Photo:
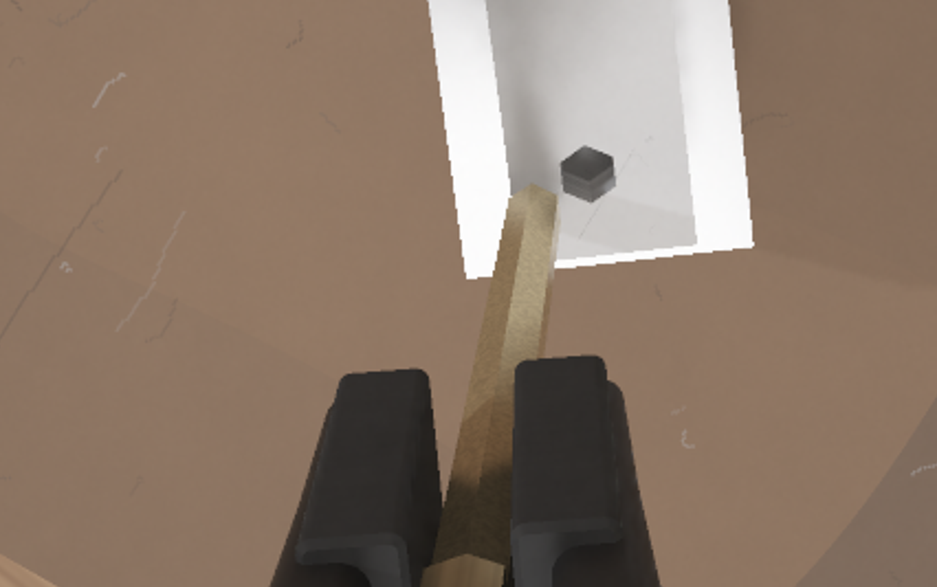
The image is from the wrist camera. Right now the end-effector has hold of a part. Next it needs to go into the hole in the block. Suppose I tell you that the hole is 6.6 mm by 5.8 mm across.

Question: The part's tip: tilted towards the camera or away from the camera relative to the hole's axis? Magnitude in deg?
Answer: Towards, 2°
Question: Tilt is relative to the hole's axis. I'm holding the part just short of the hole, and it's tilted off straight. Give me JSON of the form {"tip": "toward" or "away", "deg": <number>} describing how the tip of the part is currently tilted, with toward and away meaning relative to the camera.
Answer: {"tip": "toward", "deg": 2}
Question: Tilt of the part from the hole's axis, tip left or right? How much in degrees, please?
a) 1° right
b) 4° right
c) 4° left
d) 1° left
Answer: b
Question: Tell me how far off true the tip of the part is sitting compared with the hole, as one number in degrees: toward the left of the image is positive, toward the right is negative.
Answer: -4°
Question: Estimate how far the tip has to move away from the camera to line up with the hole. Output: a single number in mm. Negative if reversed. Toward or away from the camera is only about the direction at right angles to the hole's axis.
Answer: -2.9
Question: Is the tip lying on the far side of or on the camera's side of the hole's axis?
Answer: Far side
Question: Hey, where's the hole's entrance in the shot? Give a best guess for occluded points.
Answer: (588, 174)
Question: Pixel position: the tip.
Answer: (534, 208)
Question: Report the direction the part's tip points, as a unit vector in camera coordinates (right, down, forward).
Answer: [0.08, -0.23, 0.97]
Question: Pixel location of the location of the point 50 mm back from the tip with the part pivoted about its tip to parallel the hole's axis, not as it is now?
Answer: (535, 433)
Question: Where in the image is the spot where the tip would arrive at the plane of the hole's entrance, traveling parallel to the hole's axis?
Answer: (534, 202)
